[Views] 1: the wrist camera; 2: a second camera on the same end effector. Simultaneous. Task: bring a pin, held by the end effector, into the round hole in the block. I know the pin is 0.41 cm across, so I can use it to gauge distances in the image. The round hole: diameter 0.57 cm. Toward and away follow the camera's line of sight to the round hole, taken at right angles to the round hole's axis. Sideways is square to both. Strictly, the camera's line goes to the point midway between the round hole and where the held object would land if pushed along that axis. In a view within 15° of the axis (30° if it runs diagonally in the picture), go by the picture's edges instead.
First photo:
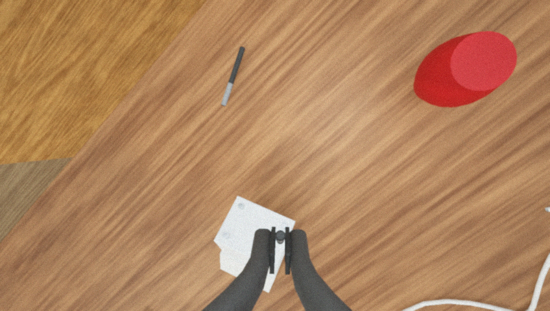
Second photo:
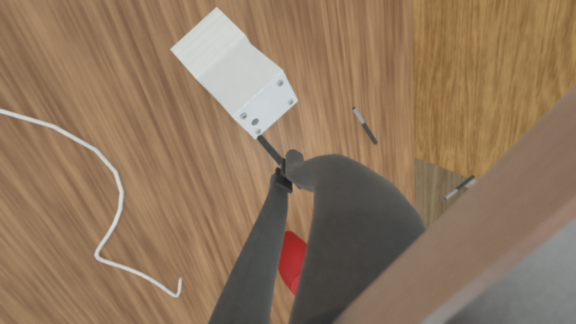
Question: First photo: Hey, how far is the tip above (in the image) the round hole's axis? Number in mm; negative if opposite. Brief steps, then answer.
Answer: Tip at (280, 240), round hole at (274, 236)
Gap along the axis ≈ 14.3 mm
Pushed straight in, it lands at (278, 245)
Its miss has a component of 8.5 px toward the bottom of the picture
Scale that way ≈ 1.69 px/mm
Offset = 8.5 / 1.69 = 5.0 mm
So: -5.0

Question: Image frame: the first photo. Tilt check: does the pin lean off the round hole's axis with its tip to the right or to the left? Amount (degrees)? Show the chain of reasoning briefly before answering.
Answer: Tip at (280, 240)
30 mm back along its center line: (280, 237)
If it were straight, that would be at (284, 227)
The difference has a component of 4.1 px to the left
At about 2.2 px/mm, that's 4.1 / 2.2 = 1.9 mm
Its rear end leans asin(1.9 / 30) = 4° that way, so its tip points to the right
So: right, 4°

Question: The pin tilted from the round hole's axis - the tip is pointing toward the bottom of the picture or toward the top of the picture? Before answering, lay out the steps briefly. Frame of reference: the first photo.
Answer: Tip at (280, 240)
30 mm back along its center line: (280, 237)
If it were straight, that would be at (284, 227)
The difference has a component of 9.7 px toward the bottom of the picture
At about 2.25 px/mm, that's 9.7 / 2.25 = 4.3 mm
Its rear end leans asin(4.3 / 30) = 8° that way, so its tip points toward the top of the picture
So: up

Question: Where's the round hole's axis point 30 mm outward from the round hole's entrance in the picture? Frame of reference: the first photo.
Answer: (277, 224)

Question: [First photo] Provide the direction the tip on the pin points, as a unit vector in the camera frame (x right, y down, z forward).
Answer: [0.02, 0.35, 0.94]

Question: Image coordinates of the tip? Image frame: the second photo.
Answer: (259, 137)

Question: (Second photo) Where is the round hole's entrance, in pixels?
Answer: (255, 122)

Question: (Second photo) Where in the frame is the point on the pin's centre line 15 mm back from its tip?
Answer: (271, 150)

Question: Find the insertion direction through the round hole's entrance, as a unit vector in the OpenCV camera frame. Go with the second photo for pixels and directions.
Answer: [-0.59, -0.65, 0.48]

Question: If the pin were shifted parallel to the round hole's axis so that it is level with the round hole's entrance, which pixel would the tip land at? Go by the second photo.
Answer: (247, 123)
